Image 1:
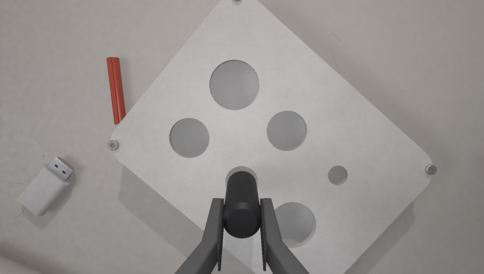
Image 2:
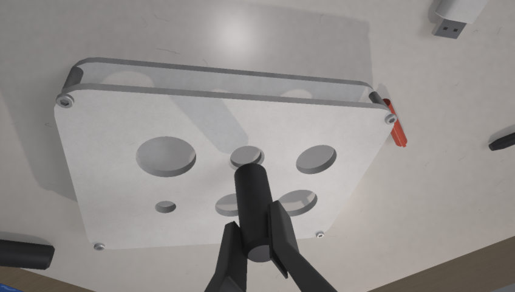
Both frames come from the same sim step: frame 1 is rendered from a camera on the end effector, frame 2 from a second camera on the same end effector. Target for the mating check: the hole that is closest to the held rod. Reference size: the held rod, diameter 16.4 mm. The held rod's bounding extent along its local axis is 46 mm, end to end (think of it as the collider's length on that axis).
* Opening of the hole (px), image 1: (241, 182)
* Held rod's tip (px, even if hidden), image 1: (241, 183)
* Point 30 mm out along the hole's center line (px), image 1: (241, 197)
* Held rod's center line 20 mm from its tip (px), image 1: (241, 197)
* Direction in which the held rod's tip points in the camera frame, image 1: [0.00, -0.19, 0.98]
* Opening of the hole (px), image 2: (246, 159)
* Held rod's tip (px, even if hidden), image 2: (249, 172)
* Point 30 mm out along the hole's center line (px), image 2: (256, 206)
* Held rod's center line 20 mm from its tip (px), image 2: (254, 202)
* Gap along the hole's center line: 8.2 mm
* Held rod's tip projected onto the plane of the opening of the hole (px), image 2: (247, 160)
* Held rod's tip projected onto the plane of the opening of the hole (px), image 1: (241, 180)
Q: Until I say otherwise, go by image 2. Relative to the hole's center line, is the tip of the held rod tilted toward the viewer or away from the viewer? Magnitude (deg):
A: Away, 4.7 degrees
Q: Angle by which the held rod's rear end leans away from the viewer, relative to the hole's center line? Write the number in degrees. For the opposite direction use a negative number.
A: -4.7
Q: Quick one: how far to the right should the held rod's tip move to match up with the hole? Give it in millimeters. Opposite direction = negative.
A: -0.4
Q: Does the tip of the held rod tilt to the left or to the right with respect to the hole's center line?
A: Right
